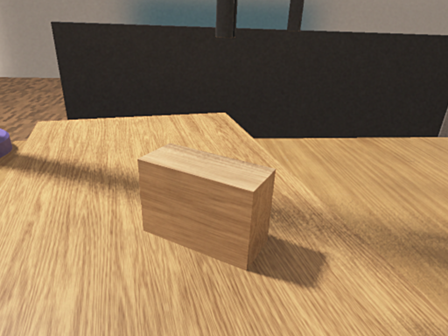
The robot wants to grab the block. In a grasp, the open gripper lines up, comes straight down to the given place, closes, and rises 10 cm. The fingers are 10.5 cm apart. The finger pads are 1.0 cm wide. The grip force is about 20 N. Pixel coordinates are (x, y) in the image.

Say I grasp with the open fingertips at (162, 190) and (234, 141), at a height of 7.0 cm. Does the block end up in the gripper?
No.
